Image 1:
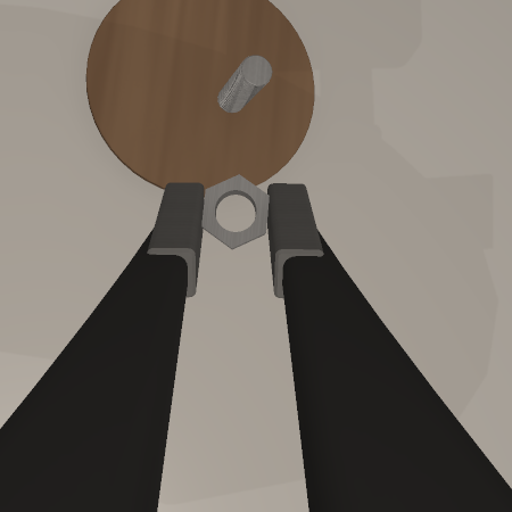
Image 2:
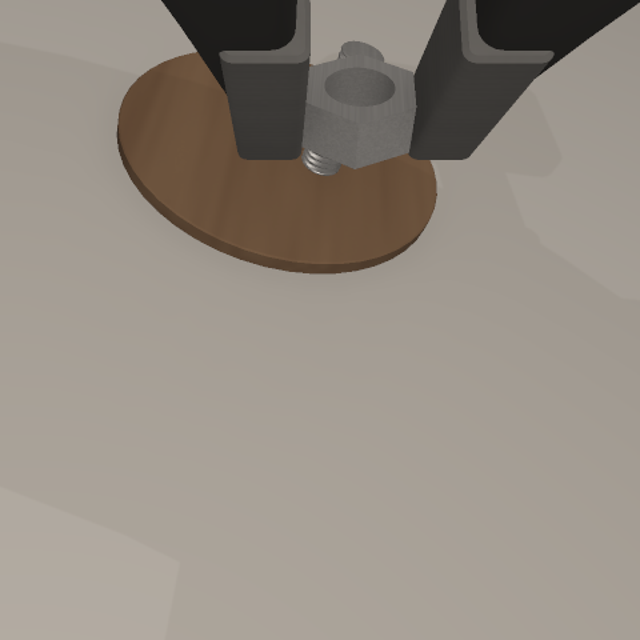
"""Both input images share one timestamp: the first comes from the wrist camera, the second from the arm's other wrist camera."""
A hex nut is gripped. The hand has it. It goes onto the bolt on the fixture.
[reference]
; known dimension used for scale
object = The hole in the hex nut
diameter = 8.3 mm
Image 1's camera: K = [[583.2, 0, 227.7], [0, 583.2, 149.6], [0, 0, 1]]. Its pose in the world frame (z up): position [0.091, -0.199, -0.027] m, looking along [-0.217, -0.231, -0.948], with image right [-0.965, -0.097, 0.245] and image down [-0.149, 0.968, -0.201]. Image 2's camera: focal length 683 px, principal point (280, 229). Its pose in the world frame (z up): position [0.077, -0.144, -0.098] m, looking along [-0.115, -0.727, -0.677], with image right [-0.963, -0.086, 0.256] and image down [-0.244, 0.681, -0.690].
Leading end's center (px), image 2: (355, 133)
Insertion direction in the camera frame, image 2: [-0.26, 0.69, 0.68]
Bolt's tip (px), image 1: (257, 70)
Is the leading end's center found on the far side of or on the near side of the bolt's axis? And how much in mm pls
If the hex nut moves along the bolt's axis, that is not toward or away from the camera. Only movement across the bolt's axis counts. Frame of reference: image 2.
35.8 mm to the near side
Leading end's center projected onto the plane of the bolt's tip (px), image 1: (226, 217)
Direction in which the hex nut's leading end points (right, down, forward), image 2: [0.00, 0.71, 0.70]
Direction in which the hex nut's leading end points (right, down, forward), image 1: [0.01, 0.21, 0.98]
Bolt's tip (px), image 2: (363, 52)
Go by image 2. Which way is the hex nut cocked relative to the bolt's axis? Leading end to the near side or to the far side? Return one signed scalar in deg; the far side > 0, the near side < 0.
4
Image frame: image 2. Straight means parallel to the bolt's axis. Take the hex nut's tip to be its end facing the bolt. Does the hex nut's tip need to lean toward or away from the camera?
It needs to lean toward the camera.
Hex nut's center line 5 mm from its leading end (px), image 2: (358, 99)
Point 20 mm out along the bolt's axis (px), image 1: (285, 37)
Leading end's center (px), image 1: (235, 214)
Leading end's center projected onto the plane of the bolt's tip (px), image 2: (336, 178)
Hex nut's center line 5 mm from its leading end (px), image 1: (235, 211)
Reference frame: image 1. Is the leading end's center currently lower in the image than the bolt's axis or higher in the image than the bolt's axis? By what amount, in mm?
35.2 mm lower
